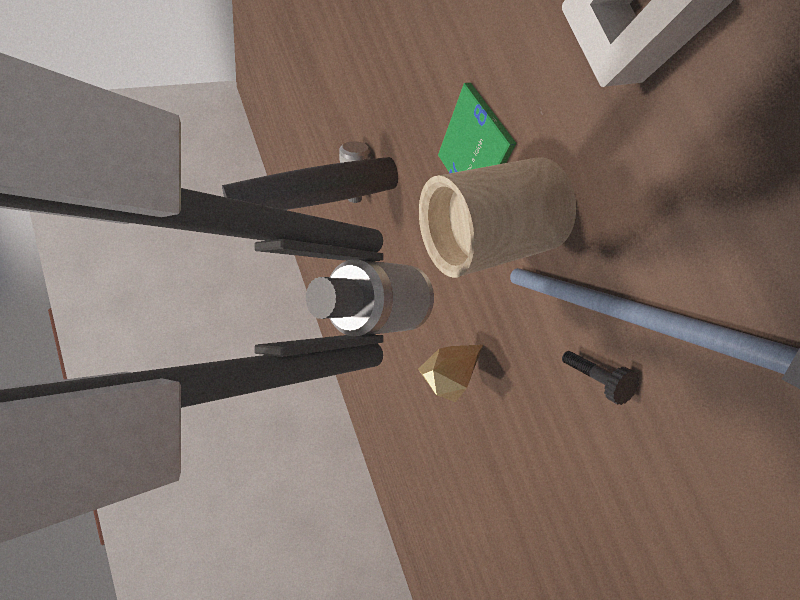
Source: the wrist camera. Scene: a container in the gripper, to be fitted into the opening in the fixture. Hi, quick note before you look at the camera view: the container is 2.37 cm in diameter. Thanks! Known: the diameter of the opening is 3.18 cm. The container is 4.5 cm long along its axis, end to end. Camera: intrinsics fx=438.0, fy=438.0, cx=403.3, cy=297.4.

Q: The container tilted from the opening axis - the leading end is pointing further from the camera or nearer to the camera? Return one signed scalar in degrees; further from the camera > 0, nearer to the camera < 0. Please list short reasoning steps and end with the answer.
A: If it were straight, the container would be seen about 67° from end-on
It's seen about 33° from end-on
Its back end leans 67 - 33 = 34° nearer to the camera, so its leading end points further from the camera
So: 34
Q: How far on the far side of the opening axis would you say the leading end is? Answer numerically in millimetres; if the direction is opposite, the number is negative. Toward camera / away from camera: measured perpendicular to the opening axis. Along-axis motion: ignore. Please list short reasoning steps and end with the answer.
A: Leading end at (408, 297), opening at (444, 228)
Gap along the axis ≈ 24.9 mm
Pushed straight in, it lands at (465, 280)
Its miss has a component of 7.3 px nearer to the camera
Scale that way ≈ 1.31 px/mm
Offset = 7.3 / 1.31 = 5.6 mm
So: -5.6
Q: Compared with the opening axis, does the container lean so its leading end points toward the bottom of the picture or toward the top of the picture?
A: down
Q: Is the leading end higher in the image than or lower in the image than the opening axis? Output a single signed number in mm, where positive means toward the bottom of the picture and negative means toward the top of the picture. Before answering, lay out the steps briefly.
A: Leading end at (408, 297), opening at (444, 228)
Gap along the axis ≈ 24.9 mm
Pushed straight in, it lands at (465, 280)
Its miss has a component of 56.5 px toward the bottom of the picture
Scale that way ≈ 2.56 px/mm
Offset = 56.5 / 2.56 = 22.1 mm
So: 22.1
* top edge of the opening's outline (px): (433, 188)
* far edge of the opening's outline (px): (426, 235)
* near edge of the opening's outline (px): (464, 219)
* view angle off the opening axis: 60°
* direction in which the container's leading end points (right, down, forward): [0.56, 0.00, 0.83]
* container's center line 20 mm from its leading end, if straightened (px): (358, 313)
